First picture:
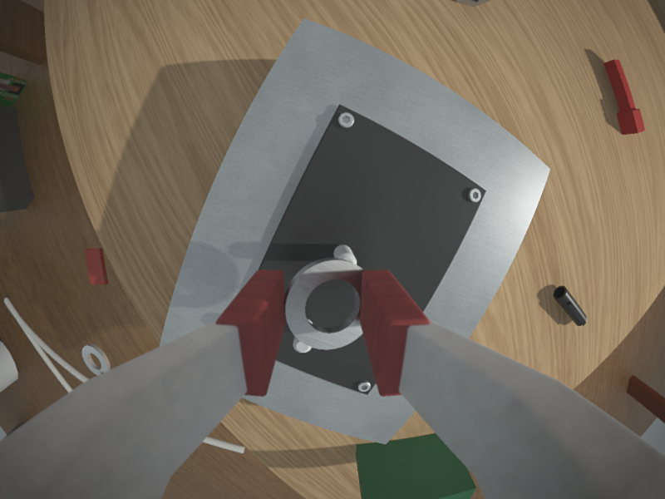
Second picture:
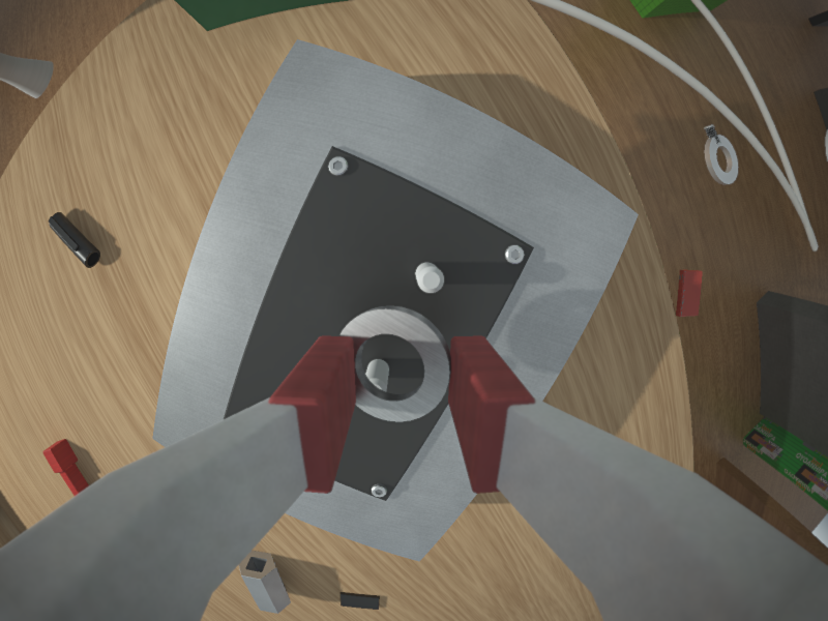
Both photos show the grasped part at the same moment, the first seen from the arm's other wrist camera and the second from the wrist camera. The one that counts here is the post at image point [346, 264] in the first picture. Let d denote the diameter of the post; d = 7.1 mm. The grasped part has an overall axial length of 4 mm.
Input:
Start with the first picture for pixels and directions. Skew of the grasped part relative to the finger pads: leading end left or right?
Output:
left

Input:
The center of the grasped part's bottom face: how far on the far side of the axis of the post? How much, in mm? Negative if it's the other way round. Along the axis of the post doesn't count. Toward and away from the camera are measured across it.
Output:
+10
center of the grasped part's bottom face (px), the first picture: (329, 302)
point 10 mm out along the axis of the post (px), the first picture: (349, 272)
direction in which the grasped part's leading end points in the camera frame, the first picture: [-0.27, -0.16, 0.95]
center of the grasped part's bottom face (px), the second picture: (393, 362)
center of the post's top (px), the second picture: (373, 391)
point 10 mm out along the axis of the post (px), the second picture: (370, 407)
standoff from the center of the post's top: 7 mm
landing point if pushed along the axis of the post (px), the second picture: (394, 354)
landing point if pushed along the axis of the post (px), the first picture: (328, 295)

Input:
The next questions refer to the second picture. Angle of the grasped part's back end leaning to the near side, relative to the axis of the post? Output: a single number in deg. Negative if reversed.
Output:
-4

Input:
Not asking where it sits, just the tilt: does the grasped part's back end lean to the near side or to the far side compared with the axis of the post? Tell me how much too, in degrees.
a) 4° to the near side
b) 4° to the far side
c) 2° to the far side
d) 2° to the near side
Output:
b
